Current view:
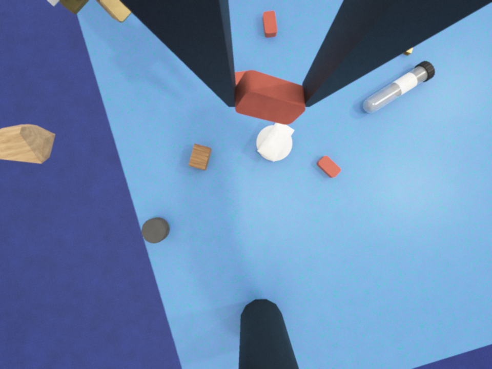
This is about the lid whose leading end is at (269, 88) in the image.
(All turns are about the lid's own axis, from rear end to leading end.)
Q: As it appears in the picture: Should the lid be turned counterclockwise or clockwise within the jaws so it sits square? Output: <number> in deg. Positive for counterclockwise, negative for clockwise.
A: 24.1
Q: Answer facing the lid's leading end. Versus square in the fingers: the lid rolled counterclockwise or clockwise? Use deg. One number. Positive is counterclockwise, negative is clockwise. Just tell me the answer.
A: 24.1
